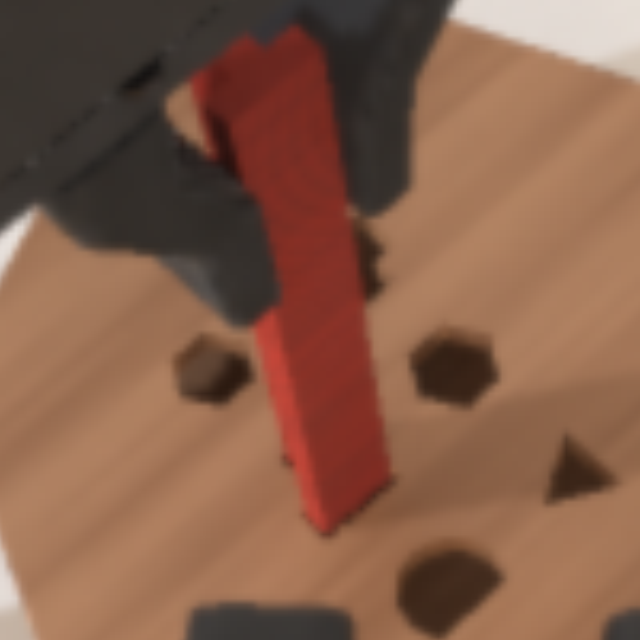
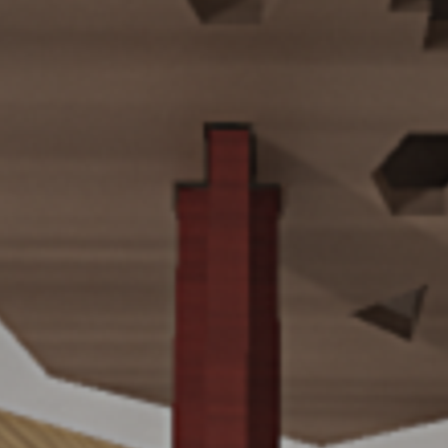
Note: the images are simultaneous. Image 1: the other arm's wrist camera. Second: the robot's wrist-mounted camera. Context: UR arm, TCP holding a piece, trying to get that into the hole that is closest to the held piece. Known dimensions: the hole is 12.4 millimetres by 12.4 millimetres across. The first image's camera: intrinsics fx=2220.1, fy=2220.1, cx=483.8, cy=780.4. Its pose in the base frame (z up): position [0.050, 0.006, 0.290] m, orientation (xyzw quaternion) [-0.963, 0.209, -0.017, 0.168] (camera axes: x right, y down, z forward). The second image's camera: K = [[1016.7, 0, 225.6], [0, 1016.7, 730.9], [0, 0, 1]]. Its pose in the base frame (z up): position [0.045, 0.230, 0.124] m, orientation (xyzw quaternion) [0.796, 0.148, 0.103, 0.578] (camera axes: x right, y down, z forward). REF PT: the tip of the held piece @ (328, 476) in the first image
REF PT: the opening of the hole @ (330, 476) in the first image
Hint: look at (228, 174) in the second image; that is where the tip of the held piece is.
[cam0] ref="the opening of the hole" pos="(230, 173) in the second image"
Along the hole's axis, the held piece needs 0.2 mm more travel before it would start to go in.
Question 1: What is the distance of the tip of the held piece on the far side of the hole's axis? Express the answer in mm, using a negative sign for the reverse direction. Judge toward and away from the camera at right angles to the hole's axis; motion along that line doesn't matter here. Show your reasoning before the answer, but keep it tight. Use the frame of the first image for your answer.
The first image: tip at (328, 476), hole at (330, 476)
The second image: tip at (228, 174), hole at (230, 173)
Let g be the gap along the axis, d the offset away from the first image's camera, and s the offset to the right in the first image
s ≈ -0.2 mm
In the first image it looks 0.1 mm out along the axis: 0.47 g + 0.89 d = 0.1
In the second image it looks 0.1 mm out along the axis: 0.68 g - 0.62 d + 0.39 s = 0.1
Solving: g = 0.2 mm, d = 0.0 mm
Answer: 0.0
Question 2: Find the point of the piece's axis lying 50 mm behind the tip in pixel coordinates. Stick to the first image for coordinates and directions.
(283, 273)
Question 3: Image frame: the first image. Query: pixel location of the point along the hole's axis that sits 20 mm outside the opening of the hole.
(313, 403)
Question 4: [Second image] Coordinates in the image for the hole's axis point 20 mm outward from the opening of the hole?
(229, 313)
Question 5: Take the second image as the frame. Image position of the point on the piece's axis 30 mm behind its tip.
(226, 391)
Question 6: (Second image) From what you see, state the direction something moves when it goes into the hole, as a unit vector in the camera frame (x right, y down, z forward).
[0.01, -0.95, 0.31]
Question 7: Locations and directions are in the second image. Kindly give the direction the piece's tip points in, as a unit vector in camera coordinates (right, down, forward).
[0.01, -0.95, 0.31]
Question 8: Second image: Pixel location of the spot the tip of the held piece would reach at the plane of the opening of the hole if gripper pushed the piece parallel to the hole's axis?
(228, 173)
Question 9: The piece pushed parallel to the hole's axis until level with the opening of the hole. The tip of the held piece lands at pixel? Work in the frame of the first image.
(328, 477)
